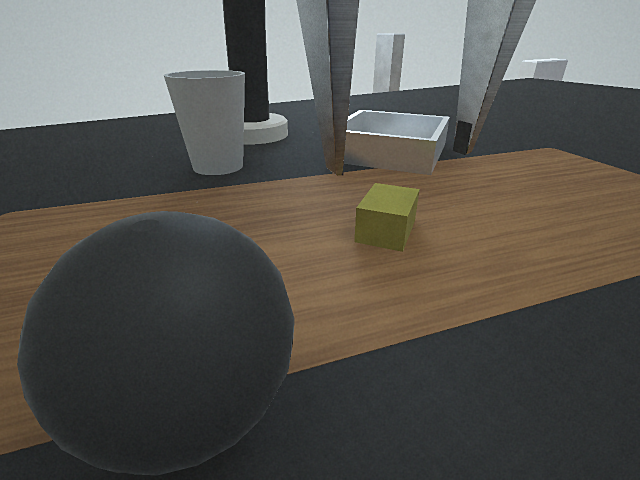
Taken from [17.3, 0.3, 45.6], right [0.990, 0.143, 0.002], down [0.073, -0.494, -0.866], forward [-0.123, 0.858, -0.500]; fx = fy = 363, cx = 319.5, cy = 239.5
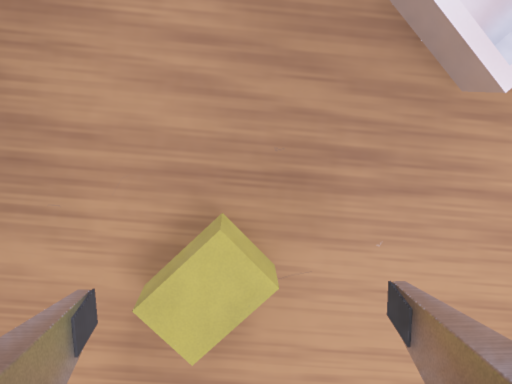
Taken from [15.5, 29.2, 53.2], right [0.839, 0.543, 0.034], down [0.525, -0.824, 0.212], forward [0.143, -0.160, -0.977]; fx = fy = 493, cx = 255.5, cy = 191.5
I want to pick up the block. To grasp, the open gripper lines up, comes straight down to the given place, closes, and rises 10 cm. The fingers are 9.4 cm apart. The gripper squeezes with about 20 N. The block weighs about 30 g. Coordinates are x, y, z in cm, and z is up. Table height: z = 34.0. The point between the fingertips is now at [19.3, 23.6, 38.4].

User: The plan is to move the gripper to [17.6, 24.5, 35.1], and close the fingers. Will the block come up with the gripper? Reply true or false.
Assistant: false
